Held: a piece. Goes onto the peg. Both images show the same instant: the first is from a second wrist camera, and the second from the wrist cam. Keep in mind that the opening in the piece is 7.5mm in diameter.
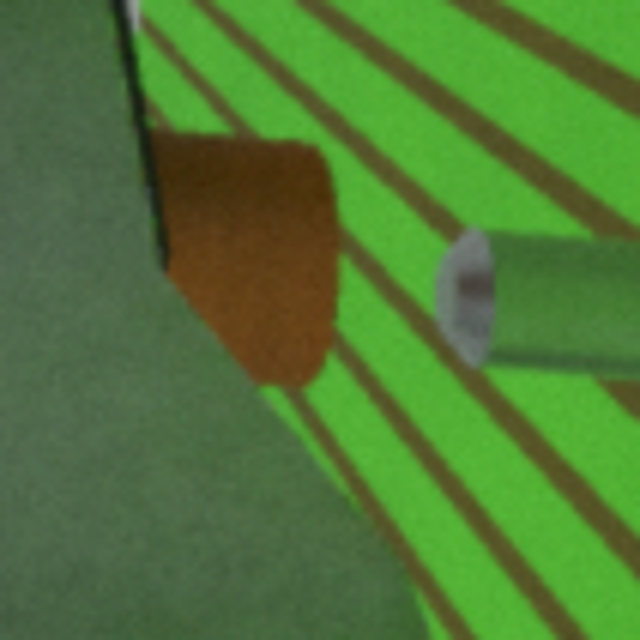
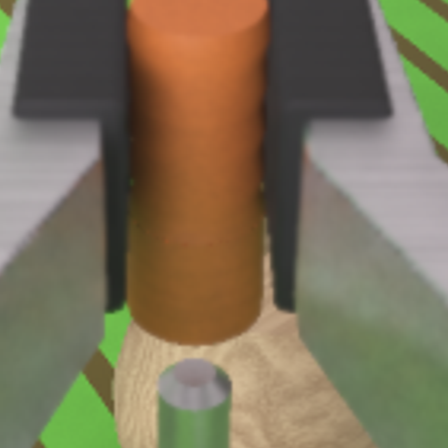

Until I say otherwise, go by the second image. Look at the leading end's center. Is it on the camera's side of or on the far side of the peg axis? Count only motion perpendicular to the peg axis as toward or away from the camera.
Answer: Far side
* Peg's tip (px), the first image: (445, 294)
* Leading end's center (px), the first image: (312, 264)
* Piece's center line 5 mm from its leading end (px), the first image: (218, 255)
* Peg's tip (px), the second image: (194, 372)
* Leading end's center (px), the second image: (195, 303)
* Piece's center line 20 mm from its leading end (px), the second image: (197, 119)
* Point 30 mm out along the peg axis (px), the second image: (198, 96)
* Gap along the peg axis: 6.8 mm
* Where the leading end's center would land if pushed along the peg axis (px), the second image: (194, 361)
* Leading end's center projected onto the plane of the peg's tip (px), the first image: (440, 275)
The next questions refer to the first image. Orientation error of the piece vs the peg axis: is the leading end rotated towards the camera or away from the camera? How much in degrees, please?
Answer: 0°
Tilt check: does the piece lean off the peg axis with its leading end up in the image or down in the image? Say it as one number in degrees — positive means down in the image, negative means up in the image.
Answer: 0
